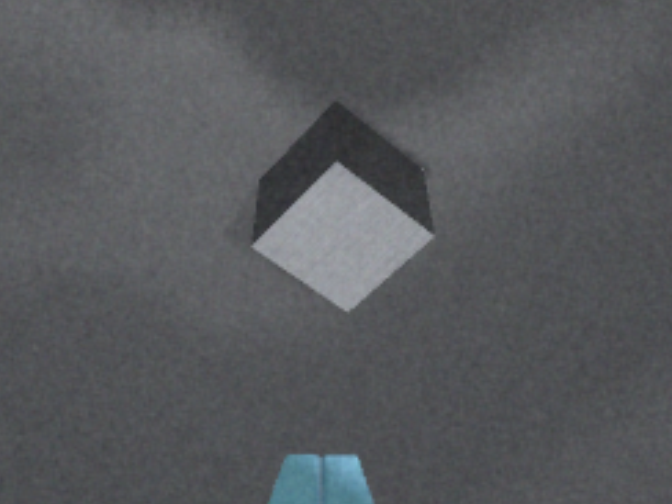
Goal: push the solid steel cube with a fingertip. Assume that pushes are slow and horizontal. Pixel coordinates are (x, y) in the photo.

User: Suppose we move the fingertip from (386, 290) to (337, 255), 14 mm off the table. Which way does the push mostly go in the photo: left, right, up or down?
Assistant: left

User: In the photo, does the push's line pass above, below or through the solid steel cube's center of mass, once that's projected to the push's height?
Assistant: Below it

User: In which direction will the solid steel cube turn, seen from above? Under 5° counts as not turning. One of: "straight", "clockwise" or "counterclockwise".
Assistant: clockwise
